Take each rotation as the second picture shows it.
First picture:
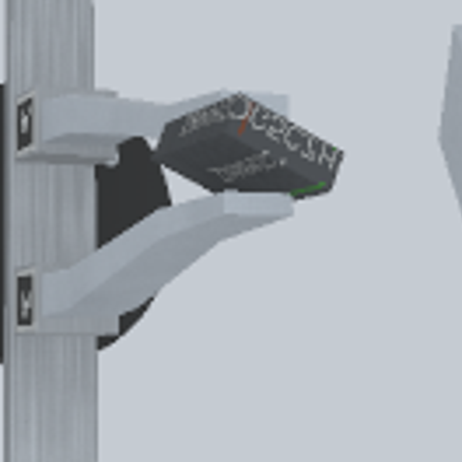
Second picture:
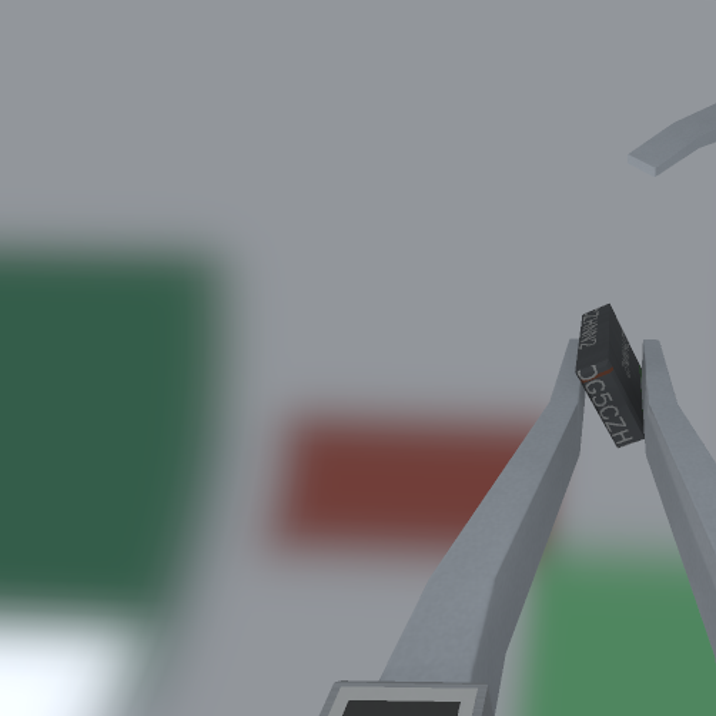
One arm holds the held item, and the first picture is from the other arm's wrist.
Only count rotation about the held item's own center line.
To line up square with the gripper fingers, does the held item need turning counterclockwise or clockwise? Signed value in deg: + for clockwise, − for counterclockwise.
24.8
